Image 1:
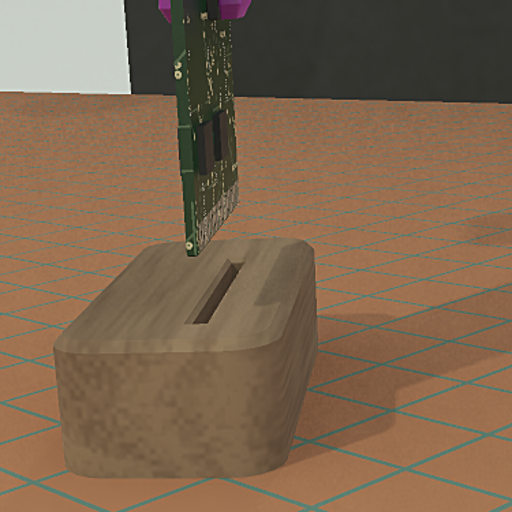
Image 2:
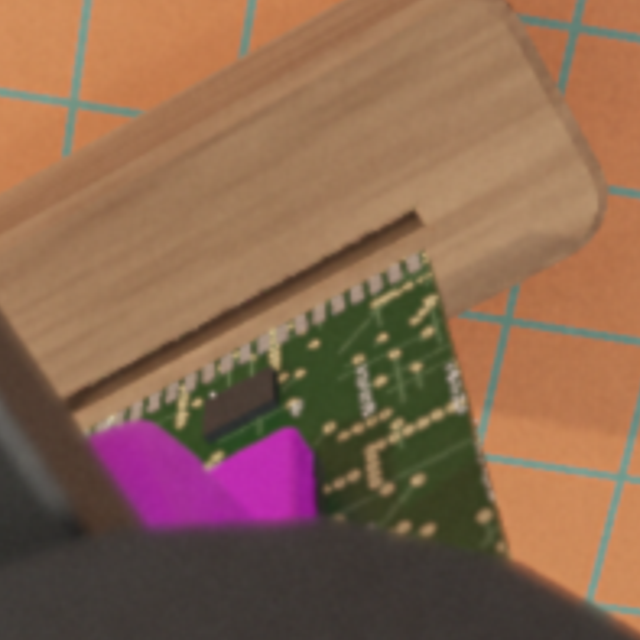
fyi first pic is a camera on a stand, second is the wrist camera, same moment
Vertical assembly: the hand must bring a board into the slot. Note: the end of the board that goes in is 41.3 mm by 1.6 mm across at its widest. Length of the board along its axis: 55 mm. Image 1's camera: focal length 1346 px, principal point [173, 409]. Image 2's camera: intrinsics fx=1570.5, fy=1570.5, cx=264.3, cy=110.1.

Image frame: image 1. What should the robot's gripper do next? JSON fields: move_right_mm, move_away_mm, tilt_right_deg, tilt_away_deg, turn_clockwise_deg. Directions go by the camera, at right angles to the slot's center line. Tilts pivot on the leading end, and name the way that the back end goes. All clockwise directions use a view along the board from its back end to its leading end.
{"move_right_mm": 0.0, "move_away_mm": 0.0, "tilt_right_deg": 0, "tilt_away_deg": 0, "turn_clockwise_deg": 0}
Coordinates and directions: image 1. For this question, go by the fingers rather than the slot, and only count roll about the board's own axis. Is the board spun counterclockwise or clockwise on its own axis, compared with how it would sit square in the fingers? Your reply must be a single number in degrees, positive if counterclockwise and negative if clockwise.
0
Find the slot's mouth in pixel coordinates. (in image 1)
[219, 287]
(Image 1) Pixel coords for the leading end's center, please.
[215, 227]
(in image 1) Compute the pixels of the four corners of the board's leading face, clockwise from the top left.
[229, 204], [239, 204], [199, 256], [187, 256]
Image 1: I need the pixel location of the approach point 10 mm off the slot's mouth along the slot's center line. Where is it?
[215, 220]
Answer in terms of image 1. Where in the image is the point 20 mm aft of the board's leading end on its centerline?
[207, 88]
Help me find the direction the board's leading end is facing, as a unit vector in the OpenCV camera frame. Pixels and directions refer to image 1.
[0.07, 0.95, 0.30]
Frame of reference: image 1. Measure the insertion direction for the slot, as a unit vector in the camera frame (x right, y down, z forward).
[0.07, 0.95, 0.30]
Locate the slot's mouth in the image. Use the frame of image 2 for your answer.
[239, 317]
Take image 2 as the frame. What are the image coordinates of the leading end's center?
[237, 356]
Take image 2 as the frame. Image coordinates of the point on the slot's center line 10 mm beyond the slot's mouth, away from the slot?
[237, 361]
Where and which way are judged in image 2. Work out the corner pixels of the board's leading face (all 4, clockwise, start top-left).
[52, 446], [421, 248], [429, 262], [60, 459]
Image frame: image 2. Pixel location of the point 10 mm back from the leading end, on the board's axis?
[235, 405]
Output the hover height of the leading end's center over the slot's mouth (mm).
9
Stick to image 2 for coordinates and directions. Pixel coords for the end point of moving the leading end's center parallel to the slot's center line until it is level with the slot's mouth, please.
[238, 317]
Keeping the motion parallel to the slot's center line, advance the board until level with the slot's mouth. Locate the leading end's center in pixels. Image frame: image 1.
[219, 287]
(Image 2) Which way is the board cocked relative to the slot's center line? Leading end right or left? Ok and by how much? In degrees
0 degrees
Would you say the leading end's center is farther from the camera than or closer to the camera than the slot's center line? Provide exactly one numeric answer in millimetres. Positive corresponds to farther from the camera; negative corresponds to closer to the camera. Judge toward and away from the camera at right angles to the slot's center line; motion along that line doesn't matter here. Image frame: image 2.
0
